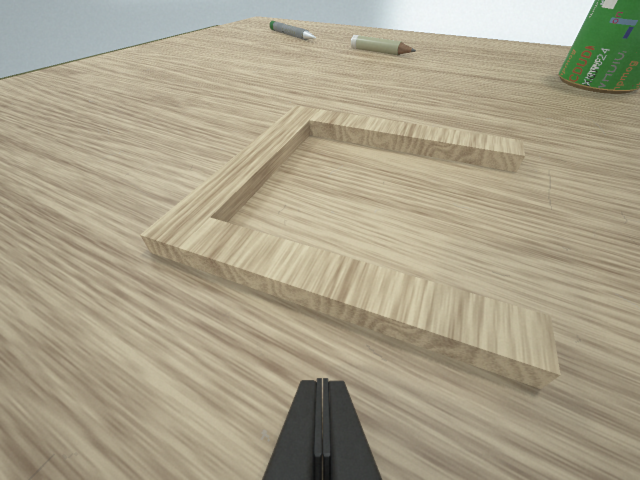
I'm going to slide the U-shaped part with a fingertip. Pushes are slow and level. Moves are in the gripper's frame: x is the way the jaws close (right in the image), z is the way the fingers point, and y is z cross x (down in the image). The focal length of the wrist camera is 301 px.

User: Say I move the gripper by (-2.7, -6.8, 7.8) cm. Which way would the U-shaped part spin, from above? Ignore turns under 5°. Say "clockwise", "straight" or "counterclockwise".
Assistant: clockwise

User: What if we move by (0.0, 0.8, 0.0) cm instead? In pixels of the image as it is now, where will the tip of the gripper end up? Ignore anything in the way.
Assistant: (322, 428)

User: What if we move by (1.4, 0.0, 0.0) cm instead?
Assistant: (367, 405)

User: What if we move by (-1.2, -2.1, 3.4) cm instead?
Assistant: (292, 305)
